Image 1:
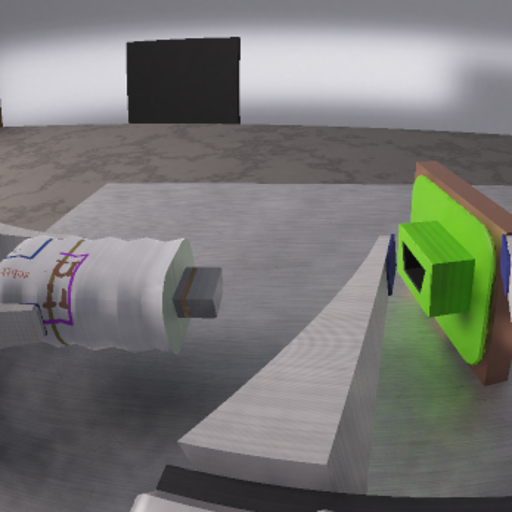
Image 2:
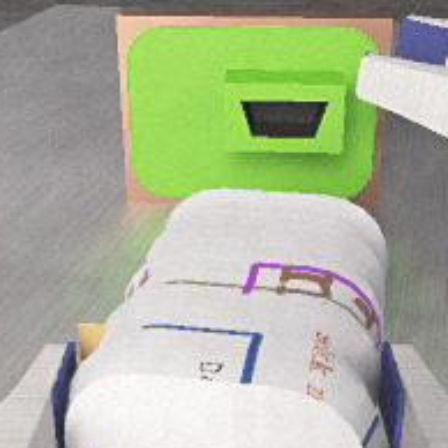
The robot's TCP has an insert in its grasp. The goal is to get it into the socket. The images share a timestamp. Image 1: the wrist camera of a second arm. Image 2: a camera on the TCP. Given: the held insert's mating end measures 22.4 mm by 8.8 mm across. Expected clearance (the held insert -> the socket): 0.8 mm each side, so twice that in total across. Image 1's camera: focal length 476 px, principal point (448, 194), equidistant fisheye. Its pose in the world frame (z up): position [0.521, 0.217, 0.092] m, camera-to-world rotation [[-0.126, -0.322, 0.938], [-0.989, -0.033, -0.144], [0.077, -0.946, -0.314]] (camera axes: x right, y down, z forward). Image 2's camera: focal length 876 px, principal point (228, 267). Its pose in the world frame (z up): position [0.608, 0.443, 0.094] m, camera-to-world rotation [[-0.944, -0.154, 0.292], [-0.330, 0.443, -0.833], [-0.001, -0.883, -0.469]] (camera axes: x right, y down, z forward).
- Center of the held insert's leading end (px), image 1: (218, 293)
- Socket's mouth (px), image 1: (412, 268)
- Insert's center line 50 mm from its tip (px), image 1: (88, 290)
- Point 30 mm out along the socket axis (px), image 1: (330, 276)
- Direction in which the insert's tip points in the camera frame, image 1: [0.95, 0.00, 0.30]
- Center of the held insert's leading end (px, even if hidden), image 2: (280, 230)
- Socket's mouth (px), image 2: (283, 119)
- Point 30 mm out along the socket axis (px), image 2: (282, 156)
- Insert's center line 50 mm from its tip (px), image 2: (245, 346)
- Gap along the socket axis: 69 mm
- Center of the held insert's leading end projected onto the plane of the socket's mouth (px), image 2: (283, 129)
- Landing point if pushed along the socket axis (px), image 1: (411, 275)

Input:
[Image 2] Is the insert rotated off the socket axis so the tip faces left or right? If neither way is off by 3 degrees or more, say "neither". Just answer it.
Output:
Right

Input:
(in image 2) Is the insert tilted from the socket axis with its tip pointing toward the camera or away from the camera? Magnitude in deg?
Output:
Away, 1 degree

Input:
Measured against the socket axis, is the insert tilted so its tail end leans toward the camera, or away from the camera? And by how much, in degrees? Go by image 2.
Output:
Toward, 1 degree

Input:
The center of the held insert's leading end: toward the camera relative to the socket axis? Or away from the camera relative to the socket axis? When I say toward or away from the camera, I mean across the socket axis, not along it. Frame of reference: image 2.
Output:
Away

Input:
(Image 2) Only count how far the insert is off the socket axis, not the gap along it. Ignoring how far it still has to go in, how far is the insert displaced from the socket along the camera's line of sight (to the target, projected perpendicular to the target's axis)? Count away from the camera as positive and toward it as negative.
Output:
+3 mm

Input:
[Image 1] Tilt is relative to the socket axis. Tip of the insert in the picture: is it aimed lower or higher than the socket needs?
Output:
lower

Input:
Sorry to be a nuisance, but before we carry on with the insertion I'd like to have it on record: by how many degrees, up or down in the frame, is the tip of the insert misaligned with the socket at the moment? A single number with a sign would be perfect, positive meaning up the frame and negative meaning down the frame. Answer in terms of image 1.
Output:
-4°
